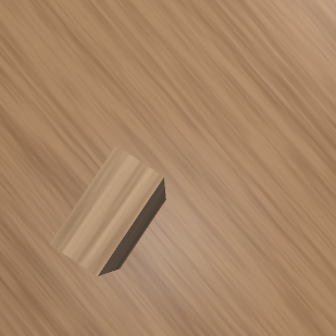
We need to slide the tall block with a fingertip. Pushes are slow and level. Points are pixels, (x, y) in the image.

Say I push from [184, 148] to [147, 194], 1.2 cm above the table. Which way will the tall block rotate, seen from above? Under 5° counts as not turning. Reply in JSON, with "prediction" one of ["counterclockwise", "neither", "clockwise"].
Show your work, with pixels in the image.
In the image, it goes mostly down.
The center of mass is at [118, 217]. Projected to the push's height, it's at [124, 221].
The push's line passes through the center of mass.
Pushing down, through the center of mass, slides it with almost no turn.
Answer: {"prediction": "neither"}
